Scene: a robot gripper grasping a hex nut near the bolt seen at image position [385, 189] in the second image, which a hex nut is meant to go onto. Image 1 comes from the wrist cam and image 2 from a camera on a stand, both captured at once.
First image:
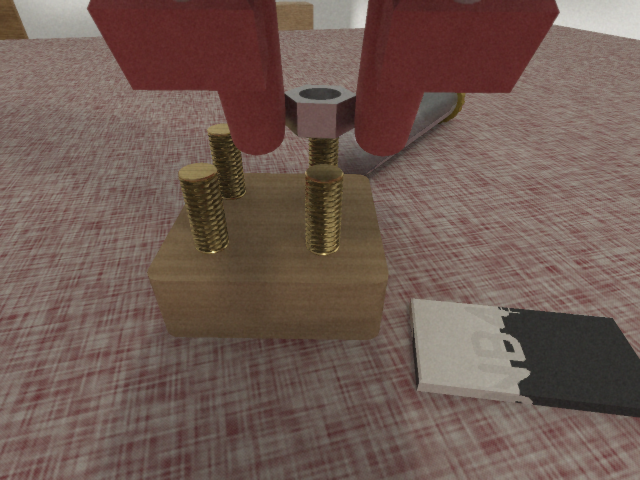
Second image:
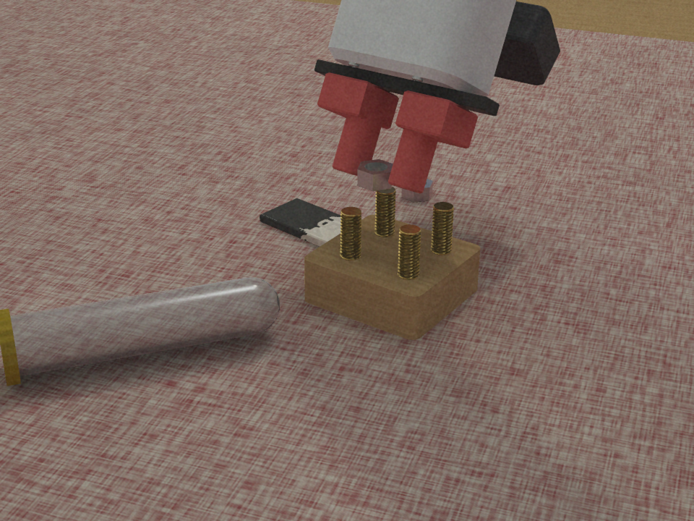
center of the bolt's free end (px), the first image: [324, 171]
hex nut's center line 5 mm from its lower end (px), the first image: [319, 107]
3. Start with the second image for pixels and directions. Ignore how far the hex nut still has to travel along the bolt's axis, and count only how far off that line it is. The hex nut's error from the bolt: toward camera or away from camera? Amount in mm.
Toward camera, 10 mm.
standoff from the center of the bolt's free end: 7 mm
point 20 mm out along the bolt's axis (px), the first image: [325, 88]
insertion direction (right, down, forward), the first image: [0.00, 0.80, 0.60]
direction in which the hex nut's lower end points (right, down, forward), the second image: [-0.01, 0.88, 0.47]
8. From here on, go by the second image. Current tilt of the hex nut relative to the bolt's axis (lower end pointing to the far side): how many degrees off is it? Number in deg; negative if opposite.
0.1
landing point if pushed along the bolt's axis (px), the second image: [375, 197]
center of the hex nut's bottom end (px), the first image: [319, 127]
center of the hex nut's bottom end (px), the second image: [375, 183]
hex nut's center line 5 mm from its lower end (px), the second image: [376, 173]
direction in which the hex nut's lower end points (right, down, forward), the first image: [0.00, 0.80, 0.60]
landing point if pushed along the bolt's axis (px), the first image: [319, 153]
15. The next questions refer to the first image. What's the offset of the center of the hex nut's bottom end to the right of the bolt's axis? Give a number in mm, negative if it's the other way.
-1
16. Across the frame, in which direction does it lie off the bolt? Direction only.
left
